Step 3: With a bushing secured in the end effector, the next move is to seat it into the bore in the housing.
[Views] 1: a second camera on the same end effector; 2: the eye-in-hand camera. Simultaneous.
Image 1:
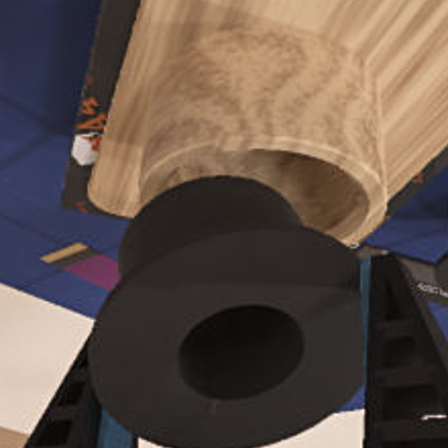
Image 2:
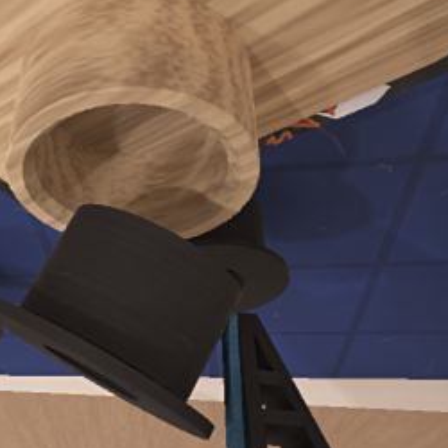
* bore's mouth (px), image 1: x=259, y=209
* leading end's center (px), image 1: x=212, y=257
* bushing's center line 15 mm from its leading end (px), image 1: x=230, y=317
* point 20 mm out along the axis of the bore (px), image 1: x=256, y=318
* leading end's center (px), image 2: x=155, y=255
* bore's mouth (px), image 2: x=129, y=181
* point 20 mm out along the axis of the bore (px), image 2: x=125, y=284
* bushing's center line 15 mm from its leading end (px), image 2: x=112, y=332
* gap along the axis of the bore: 11 mm
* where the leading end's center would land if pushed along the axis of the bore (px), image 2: x=155, y=203
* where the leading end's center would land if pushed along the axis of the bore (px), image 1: x=215, y=200

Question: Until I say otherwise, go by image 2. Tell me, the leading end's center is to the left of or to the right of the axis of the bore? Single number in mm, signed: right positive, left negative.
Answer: 5

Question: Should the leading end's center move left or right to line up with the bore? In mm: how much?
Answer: 5 mm left

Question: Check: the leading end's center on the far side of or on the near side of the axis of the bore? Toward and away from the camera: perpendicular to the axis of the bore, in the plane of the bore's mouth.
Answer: far side

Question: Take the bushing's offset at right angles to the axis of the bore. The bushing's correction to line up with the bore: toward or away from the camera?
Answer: Toward

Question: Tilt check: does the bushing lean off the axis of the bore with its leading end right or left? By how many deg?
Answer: 27 degrees right

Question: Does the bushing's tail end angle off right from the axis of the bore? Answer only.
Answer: no

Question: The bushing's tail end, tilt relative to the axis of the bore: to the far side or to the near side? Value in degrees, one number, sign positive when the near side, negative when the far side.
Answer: -14

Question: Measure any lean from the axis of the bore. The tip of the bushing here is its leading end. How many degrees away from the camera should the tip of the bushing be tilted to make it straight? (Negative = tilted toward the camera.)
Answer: 14°
